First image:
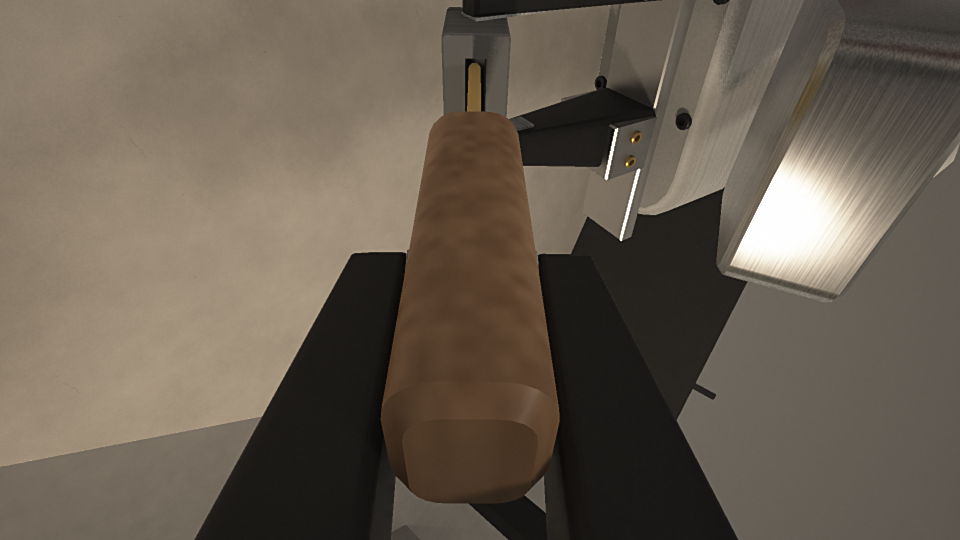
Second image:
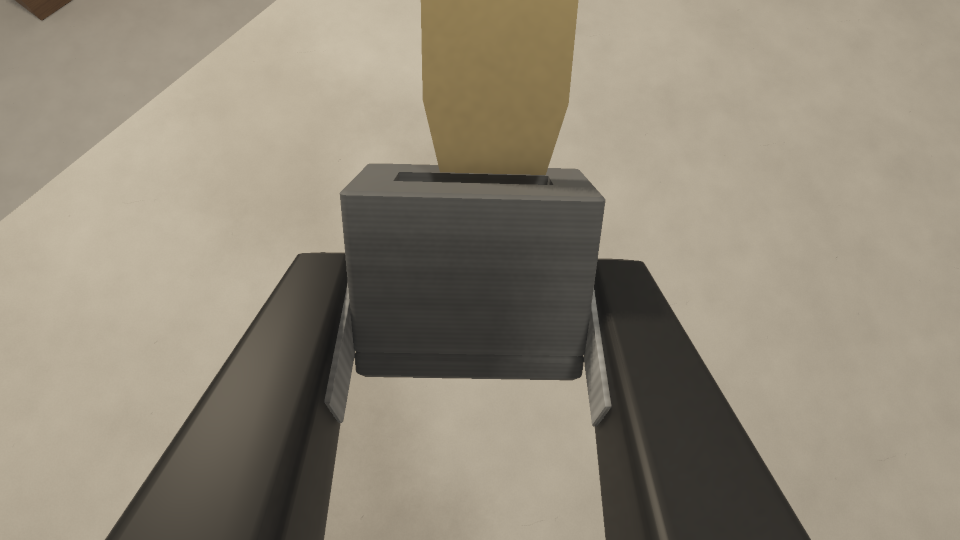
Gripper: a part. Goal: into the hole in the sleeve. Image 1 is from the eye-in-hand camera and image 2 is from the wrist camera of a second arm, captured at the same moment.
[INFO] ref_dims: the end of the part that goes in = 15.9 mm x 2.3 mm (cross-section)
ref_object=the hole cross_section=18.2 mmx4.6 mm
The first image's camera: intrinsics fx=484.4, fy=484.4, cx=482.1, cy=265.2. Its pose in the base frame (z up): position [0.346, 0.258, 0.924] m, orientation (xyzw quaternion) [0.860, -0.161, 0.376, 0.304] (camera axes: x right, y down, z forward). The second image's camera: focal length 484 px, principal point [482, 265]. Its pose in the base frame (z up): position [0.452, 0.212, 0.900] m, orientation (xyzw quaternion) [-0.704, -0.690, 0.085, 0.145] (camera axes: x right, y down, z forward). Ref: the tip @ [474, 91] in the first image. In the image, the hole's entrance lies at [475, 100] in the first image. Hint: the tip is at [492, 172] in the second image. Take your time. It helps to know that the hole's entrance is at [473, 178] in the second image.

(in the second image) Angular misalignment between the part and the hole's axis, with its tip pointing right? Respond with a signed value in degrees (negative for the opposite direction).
0

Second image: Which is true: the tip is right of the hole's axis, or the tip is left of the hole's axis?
right

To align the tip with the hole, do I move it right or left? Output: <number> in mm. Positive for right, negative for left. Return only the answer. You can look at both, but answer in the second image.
-2.2

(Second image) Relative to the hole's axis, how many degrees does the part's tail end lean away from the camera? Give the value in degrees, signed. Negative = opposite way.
0
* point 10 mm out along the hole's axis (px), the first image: [475, 118]
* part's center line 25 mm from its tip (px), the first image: [473, 142]
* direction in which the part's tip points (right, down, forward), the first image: [-0.01, -0.64, 0.76]
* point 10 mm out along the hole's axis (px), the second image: [475, 88]
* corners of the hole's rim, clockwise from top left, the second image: [399, 171], [548, 175], [553, 185], [393, 180]
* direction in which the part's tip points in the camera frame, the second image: [-0.03, 0.92, 0.40]
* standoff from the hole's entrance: 0.7 mm
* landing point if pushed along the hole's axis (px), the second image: [492, 178]
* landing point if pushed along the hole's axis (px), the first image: [474, 90]
